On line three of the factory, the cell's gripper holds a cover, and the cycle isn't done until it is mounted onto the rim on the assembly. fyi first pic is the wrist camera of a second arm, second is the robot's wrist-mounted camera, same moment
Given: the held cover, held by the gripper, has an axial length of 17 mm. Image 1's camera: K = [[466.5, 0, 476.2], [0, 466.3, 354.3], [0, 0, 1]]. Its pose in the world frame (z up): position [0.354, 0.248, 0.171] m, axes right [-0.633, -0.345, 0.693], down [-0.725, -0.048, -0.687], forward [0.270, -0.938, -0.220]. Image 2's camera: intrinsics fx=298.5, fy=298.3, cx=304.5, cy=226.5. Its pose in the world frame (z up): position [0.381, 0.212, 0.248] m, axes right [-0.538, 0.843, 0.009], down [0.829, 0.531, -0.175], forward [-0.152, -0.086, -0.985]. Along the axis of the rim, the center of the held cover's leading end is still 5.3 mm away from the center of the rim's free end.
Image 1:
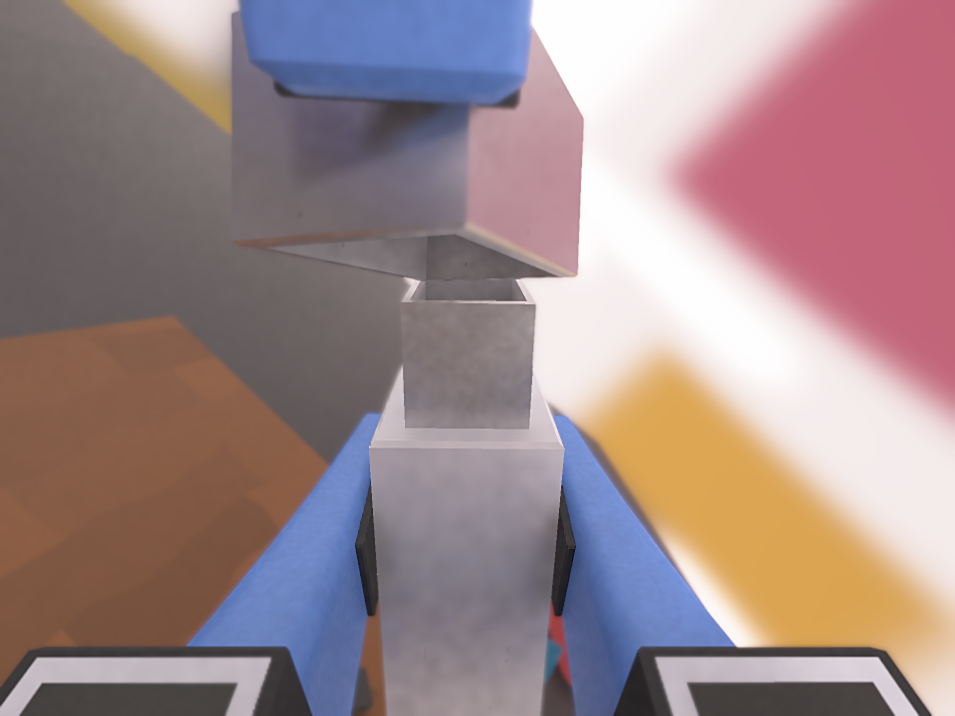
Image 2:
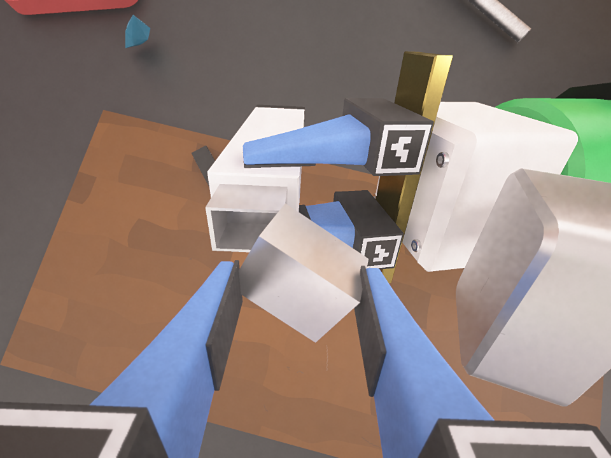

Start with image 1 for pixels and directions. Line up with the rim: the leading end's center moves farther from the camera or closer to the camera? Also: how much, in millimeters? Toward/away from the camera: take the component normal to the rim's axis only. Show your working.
Image 1: leading end at (435, 264), rim at (468, 284)
Image 2: leading end at (309, 253), rim at (246, 231)
Let g be the gap along the axis, d the offset away from image 1's camera, and s the offset to the right in image 1
s ≈ -3.5 mm
In image 1 it looks 1.8 mm out along the axis: 0.98 g + 0.19 d + 0.01 s = 1.8
In image 2 it looks 18.4 mm across the axis (right is positive): -0.94 d - 0.34 s = 18.4
Solving: g = 5.4 mm, d = -18.3 mm
Final answer: 18.3 mm farther
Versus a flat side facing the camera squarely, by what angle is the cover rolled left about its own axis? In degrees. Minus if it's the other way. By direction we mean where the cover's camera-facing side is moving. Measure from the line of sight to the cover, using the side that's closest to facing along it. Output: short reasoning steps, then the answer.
Across its leading end, its midline runs from (351, 268) to (539, 260)
Square to the camera, that would run from (324, 260) to (542, 268)
So it's rolled about 31° left
Final answer: 31
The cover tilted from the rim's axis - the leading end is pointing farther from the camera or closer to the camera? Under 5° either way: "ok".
closer
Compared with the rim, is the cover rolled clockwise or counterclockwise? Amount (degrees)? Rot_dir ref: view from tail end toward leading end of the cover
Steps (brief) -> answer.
Across its leading end, its midline runs from (351, 268) to (539, 260)
Matched to the rim, that would run from (326, 261) to (543, 267)
So it's rolled about 27° clockwise
Final answer: 27° clockwise
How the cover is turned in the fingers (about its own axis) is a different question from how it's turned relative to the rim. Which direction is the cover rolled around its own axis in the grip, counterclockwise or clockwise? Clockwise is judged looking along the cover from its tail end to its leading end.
clockwise
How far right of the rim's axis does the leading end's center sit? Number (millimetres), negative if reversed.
-3.5
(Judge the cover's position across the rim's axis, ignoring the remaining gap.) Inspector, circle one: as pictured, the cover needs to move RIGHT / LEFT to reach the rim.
Right
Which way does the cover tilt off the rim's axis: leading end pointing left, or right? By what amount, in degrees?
1° left
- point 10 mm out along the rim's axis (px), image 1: (469, 205)
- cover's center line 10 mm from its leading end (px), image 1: (438, 151)
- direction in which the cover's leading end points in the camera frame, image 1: [-0.03, 1.00, 0.05]
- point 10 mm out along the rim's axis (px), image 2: (239, 252)
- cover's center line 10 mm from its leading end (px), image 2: (298, 276)
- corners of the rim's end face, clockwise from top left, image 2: (205, 207), (283, 210), (283, 253), (212, 250)
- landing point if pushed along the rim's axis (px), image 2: (309, 242)
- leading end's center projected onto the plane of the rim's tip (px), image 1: (436, 320)
